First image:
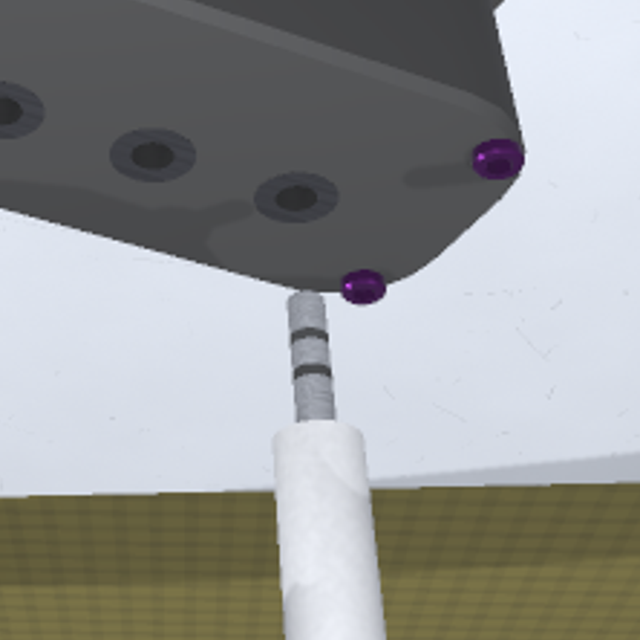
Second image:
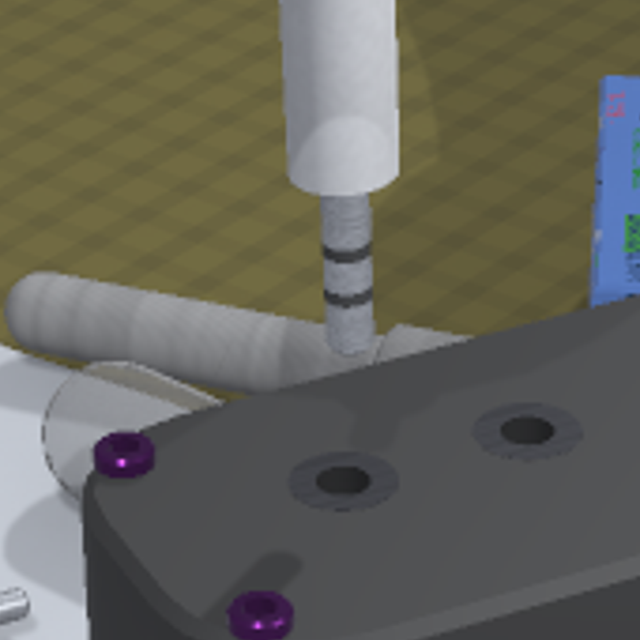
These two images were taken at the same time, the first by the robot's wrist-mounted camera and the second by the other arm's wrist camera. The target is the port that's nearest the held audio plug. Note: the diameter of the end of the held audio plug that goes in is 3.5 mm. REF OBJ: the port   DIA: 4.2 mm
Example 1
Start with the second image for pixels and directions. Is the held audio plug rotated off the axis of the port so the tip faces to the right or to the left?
Right
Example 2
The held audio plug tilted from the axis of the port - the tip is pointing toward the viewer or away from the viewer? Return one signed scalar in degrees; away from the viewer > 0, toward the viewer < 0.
-1
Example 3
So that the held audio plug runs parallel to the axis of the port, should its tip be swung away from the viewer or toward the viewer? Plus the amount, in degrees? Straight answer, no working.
Away, 1°
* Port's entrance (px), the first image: (296, 198)
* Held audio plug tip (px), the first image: (305, 296)
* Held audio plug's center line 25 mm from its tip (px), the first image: (329, 570)
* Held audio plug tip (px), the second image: (350, 347)
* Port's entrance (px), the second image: (343, 481)
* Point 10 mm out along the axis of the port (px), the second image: (343, 364)
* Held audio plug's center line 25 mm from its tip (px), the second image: (338, 21)
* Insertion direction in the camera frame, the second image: [0.05, 0.75, 0.66]
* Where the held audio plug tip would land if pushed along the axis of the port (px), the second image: (350, 484)
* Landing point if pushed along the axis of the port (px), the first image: (297, 194)
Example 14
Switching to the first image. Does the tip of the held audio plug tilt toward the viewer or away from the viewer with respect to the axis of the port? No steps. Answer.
Toward
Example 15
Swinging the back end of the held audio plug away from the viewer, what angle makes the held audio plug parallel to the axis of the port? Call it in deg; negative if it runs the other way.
-2
